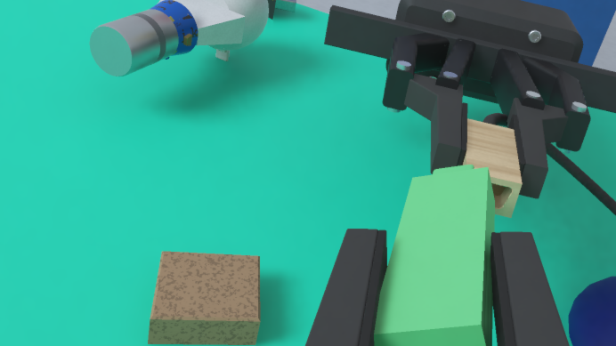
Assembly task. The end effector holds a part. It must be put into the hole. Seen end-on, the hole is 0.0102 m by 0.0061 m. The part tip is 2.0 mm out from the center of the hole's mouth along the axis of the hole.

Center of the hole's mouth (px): (488, 194)
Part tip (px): (455, 176)
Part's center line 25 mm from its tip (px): (447, 233)
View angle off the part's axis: 27°
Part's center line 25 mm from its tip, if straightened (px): (452, 234)
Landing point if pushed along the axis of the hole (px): (455, 172)
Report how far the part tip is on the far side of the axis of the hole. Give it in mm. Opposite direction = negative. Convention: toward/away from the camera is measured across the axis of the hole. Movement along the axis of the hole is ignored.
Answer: -5.8
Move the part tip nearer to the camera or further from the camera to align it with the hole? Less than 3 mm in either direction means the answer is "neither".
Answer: Further
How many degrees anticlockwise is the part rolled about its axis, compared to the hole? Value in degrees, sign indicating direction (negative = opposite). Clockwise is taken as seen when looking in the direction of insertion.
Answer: +25
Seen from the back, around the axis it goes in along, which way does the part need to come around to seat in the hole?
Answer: Clockwise
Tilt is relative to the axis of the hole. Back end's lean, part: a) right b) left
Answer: b
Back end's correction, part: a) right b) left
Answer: a
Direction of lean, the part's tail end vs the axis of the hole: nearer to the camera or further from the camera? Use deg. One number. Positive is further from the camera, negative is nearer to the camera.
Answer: -1
